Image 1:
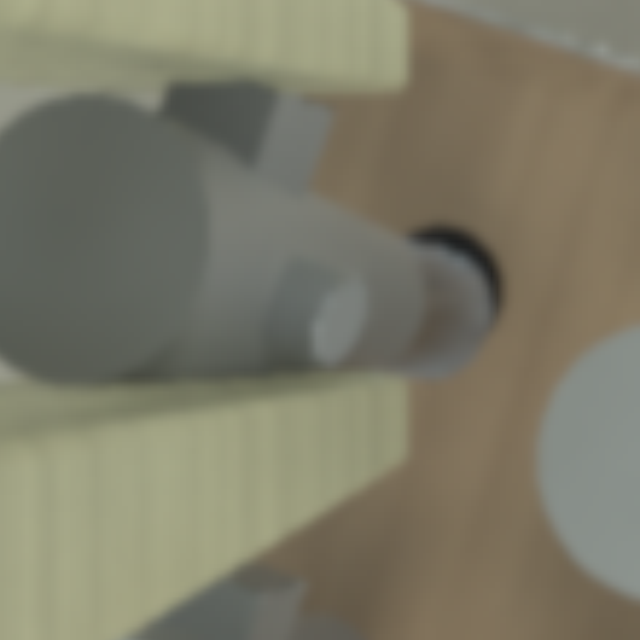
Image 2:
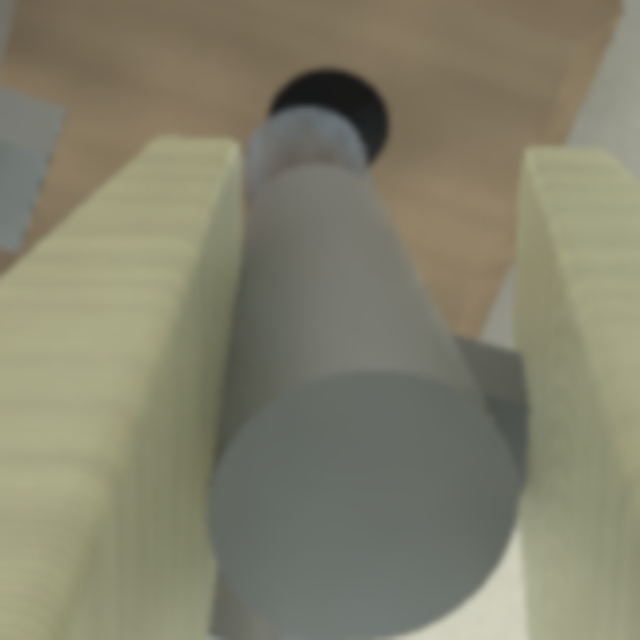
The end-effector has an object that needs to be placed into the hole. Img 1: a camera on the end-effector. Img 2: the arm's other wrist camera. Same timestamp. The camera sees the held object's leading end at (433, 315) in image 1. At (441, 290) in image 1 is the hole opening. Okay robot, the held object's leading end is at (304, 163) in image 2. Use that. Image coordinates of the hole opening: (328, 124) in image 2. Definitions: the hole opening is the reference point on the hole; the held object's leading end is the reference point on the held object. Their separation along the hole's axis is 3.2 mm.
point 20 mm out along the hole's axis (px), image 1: (281, 299)
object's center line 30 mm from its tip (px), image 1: (118, 247)
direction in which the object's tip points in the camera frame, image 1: [0.33, 0.11, 0.94]
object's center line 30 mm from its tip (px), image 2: (357, 466)
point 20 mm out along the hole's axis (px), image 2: (311, 319)
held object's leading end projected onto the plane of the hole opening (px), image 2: (307, 137)
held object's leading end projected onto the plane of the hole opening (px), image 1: (455, 313)

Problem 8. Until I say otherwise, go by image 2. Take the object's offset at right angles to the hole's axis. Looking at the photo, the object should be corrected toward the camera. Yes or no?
Yes

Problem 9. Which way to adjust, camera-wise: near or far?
Near.

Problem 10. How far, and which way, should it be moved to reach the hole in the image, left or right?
1.0 mm right

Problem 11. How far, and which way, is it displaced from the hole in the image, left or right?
1.0 mm left

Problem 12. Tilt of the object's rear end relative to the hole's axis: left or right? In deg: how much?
right, 6 deg

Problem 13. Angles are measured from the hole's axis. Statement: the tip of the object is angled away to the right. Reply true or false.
false

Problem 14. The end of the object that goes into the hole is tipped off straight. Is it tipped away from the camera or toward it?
away

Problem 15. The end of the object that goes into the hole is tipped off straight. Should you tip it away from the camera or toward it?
toward
